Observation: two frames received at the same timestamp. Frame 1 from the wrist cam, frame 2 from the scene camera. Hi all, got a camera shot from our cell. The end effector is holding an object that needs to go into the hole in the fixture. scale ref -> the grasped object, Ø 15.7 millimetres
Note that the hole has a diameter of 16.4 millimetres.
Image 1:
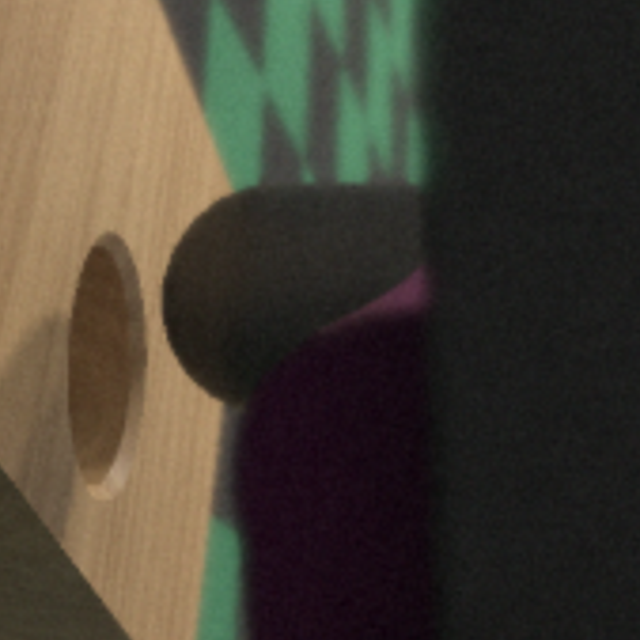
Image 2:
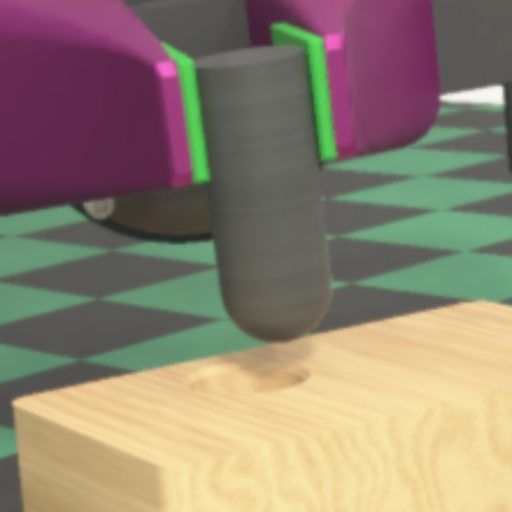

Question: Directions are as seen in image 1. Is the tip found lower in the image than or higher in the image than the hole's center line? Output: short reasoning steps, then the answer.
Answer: Tip at (165, 296), hole at (110, 363)
Gap along the axis ≈ 4.9 mm
Pushed straight in, it lands at (95, 300)
Its miss has a component of 64.1 px up in the image
Scale that way ≈ 14.82 px/mm
Offset = 64.1 / 14.82 = 4.3 mm
=> higher

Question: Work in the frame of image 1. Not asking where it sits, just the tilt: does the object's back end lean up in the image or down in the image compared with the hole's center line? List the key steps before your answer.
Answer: Tip at (165, 296)
10 mm back along its center line: (311, 296)
If it were straight, that would be at (309, 289)
The difference has a component of 7.1 px down in the image
At about 14.95 px/mm, that's 7.1 / 14.95 = 0.5 mm
Its back end leans asin(0.5 / 10) = 3° that way, so its tip points up in the image
=> down

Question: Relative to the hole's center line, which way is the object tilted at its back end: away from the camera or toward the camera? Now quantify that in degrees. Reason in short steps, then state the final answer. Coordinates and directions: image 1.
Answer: If it were straight, the object would be seen about 75° from end-on
It's seen about 78° from end-on
Its back end leans 78 - 75 = 3° away from the camera, so its tip points toward the camera
=> away, 3°

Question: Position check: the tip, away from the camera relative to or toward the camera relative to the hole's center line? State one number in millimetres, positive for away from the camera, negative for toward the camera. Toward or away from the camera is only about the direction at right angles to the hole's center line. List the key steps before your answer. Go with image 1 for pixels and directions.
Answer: Image 1: tip at (165, 296), hole at (110, 363)
Image 2: tip at (282, 340), hole at (246, 377)
Let g be the gap along the axis, d the offset away from image 1's camera, and s the offset downward in image 1
s ≈ -4.3 mm
In image 1 it looks 3.6 mm out along the axis: 0.96 g + 0.3 d + 0.01 s = 3.6
In image 2 it looks 4.9 mm out along the axis: 0.97 g - 0.22 d + 0.12 s = 4.9
Solving: g = 4.8 mm, d = -3.3 mm
=> -3.3
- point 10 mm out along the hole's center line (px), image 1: (251, 356)
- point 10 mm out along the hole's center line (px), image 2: (242, 308)
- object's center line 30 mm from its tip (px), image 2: (255, 127)
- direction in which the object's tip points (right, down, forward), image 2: [0.13, 0.92, 0.36]
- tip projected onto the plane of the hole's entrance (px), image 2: (284, 374)

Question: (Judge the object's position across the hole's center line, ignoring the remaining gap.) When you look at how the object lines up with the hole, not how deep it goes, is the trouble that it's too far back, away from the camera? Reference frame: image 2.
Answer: Yes

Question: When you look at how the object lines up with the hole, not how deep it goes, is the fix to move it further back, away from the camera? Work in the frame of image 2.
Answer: No

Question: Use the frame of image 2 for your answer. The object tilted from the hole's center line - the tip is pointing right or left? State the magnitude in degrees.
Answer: right, 4°
